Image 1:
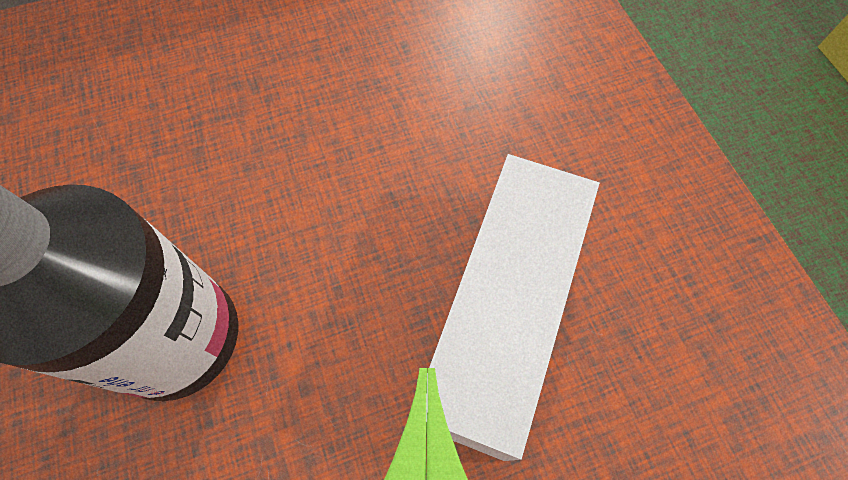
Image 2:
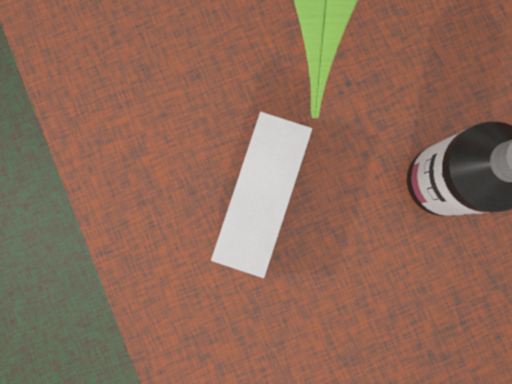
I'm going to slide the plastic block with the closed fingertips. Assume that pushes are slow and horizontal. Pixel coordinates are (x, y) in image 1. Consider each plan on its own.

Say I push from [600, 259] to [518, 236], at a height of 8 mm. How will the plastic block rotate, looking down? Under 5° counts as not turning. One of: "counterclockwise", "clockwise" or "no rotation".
counterclockwise

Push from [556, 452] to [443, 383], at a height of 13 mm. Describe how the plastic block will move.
It slides, and turns clockwise by about 25° (seen from above).
